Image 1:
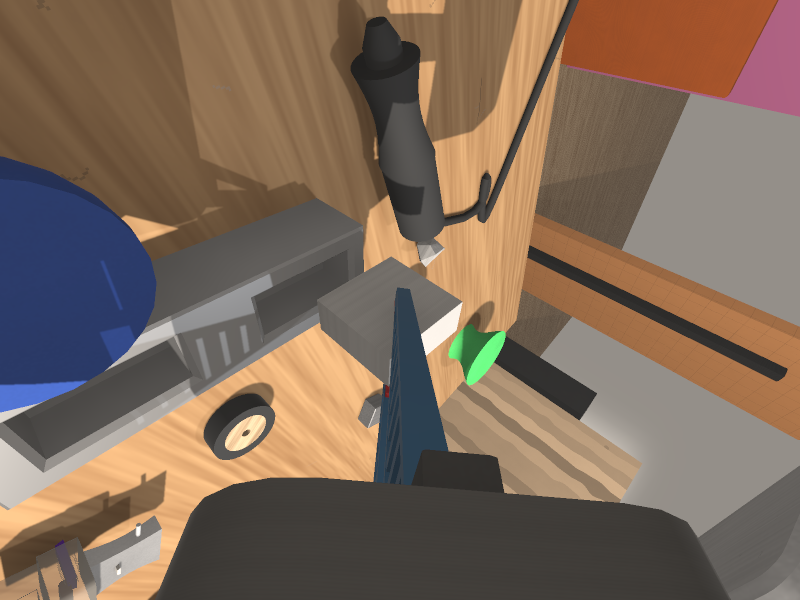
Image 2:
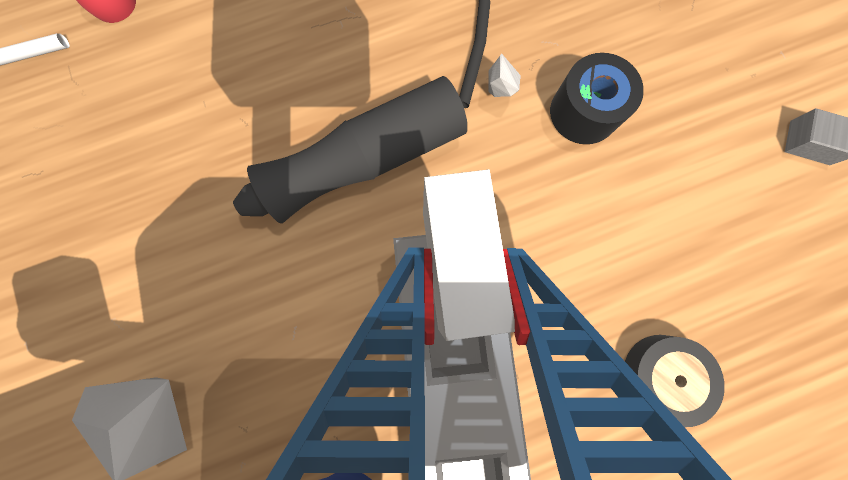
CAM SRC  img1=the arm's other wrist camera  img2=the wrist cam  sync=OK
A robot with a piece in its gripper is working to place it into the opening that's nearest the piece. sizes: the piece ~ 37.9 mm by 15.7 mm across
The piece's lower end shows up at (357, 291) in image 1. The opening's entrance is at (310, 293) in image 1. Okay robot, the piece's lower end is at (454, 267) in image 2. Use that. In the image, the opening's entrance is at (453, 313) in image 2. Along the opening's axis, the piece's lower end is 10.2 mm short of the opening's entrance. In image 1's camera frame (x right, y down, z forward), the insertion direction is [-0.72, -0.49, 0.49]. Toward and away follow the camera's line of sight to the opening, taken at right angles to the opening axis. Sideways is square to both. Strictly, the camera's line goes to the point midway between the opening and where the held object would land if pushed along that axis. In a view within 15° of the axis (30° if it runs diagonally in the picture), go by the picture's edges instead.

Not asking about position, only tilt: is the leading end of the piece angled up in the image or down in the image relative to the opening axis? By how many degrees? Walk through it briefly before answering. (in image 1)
Leading end at (357, 291)
30 mm back along its center line: (412, 332)
If it were straight, that would be at (411, 331)
The difference has a component of 0.6 px down in the image
At about 2.76 px/mm, that's 0.6 / 2.76 = 0.2 mm
Its back end leans asin(0.2 / 30) = 0° that way
Answer: 0°
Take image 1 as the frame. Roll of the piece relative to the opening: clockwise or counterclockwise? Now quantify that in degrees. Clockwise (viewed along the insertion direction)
Counterclockwise, 1°
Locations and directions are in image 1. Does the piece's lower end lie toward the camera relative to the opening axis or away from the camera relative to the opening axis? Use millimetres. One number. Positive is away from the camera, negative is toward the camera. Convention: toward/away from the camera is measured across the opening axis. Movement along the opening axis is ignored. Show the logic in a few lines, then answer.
Leading end at (357, 291), opening at (310, 293)
Gap along the axis ≈ 10.2 mm
Pushed straight in, it lands at (340, 279)
Its miss has a component of 15.2 px away from the camera
Scale that way ≈ 1.6 px/mm
Offset = 15.2 / 1.6 = 9.5 mm
Answer: 9.5
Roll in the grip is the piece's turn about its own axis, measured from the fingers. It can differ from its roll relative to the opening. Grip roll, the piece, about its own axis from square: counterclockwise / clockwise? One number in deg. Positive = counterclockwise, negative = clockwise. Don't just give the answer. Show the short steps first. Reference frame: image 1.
Across its leading end, its midline runs from (318, 314) to (390, 271)
Square in the fingers, that would run from (318, 309) to (390, 275)
So it's rolled about 8° counterclockwise
Answer: 8
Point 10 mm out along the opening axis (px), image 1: (326, 306)
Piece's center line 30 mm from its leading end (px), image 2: (465, 255)
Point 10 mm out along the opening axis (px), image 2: (456, 314)
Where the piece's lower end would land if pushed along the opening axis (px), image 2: (452, 269)
